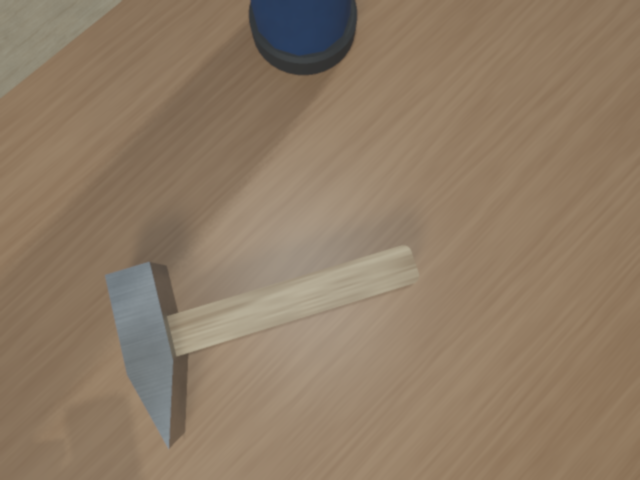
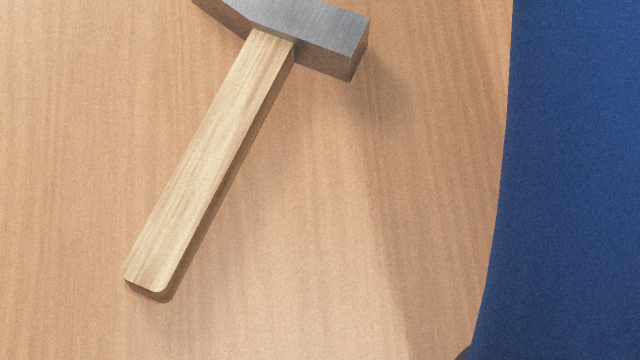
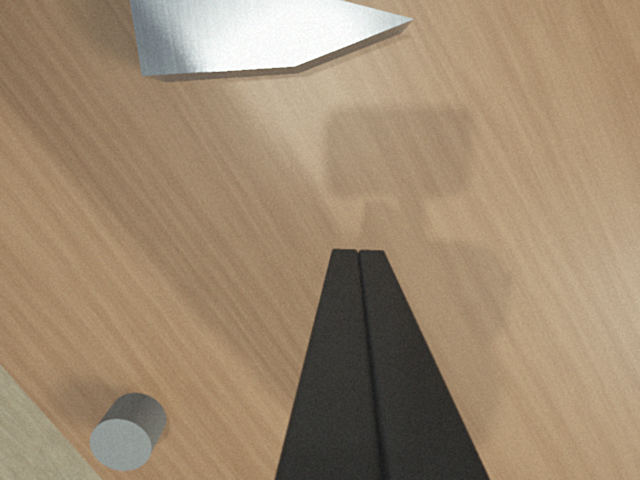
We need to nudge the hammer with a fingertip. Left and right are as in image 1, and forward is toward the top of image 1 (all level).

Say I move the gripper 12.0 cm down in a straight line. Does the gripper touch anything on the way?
No.
